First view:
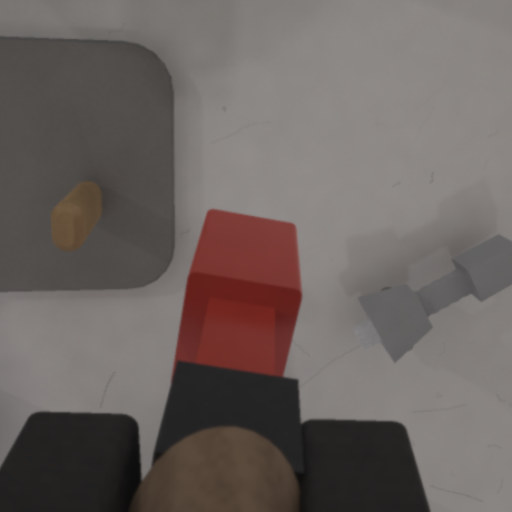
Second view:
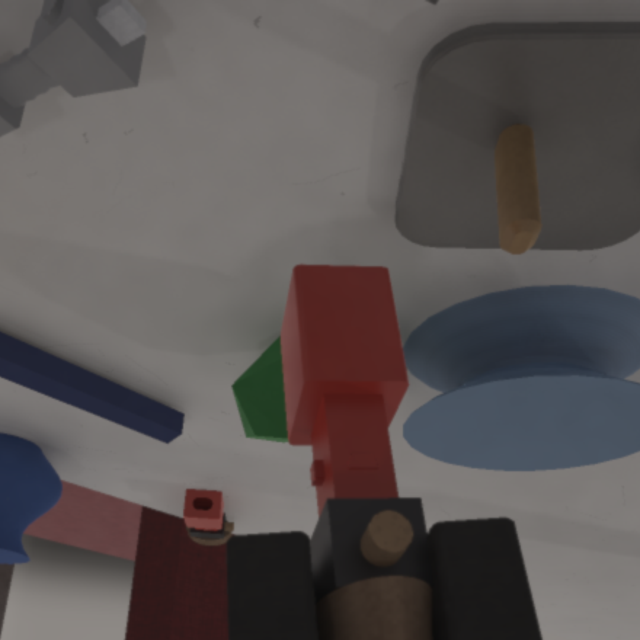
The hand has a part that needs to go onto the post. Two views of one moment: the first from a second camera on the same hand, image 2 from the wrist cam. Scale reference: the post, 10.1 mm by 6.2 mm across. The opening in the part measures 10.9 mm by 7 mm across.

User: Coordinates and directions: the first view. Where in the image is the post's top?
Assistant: (65, 229)
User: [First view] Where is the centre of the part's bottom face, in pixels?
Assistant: (243, 265)
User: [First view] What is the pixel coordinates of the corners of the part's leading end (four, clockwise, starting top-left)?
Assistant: (207, 207), (297, 223), (276, 319), (191, 305)
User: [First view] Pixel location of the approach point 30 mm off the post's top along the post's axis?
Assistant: (18, 287)
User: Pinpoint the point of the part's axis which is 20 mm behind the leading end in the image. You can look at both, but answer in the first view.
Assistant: (235, 330)
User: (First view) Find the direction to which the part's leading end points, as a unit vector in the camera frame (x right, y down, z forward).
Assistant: [-0.01, -0.35, 0.94]
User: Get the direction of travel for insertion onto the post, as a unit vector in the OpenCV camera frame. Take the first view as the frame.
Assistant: [-0.14, -0.21, 0.97]
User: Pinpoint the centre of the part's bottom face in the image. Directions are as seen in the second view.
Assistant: (331, 303)
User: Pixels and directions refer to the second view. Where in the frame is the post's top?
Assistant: (520, 243)
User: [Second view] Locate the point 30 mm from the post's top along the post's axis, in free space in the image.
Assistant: (531, 395)
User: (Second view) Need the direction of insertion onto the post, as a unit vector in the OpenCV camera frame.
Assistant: [0.07, -0.93, 0.37]
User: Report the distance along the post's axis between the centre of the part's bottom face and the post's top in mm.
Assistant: 15 mm
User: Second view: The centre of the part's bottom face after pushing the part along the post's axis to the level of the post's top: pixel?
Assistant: (334, 231)
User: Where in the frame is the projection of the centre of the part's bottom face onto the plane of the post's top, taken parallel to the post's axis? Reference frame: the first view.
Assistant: (237, 240)
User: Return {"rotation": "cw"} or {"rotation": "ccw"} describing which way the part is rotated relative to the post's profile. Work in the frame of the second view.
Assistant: {"rotation": "cw"}
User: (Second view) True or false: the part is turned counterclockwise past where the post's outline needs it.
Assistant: False
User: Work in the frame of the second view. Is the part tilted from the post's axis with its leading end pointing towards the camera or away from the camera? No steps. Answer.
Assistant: away
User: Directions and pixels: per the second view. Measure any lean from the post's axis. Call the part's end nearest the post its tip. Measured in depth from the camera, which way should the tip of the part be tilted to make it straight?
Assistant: Toward the camera
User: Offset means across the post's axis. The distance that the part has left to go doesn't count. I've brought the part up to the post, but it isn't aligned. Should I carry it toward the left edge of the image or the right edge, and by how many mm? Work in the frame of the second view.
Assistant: The right edge, 33 mm
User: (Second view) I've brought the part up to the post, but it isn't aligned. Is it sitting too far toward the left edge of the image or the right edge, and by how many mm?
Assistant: The left edge, 33 mm
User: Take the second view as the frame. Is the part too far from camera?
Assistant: No
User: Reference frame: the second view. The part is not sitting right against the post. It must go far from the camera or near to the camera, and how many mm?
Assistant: Far from the camera, by 8 mm.
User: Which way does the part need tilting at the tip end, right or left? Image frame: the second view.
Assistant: Right
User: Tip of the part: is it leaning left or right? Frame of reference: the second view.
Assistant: Left.
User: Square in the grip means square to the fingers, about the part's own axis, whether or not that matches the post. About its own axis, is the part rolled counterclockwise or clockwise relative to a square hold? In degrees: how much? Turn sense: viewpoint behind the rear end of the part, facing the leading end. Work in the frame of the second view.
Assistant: 9° clockwise
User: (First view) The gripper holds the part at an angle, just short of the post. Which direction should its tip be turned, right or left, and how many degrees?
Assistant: Left, 5 degrees
